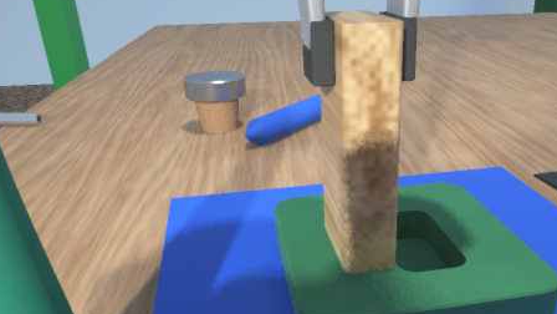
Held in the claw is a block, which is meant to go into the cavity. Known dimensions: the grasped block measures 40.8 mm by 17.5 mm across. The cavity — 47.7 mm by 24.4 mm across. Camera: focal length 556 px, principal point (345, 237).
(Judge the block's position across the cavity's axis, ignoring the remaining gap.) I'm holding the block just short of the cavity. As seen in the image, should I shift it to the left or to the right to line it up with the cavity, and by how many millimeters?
To the right, 20.8 mm
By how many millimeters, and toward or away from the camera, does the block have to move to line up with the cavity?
6.6 mm away from the camera.
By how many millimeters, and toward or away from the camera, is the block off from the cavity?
6.6 mm toward the camera.
